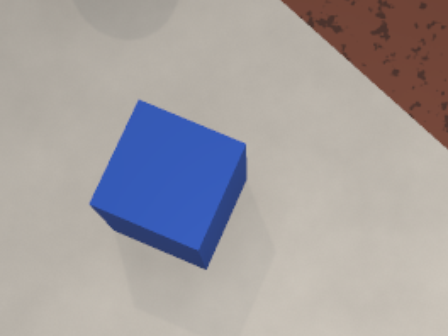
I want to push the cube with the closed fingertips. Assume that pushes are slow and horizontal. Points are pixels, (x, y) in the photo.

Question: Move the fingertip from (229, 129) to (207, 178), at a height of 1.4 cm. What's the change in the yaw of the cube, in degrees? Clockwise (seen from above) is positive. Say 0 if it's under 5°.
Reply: 24

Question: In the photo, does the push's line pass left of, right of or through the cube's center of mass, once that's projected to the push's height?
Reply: Right of it
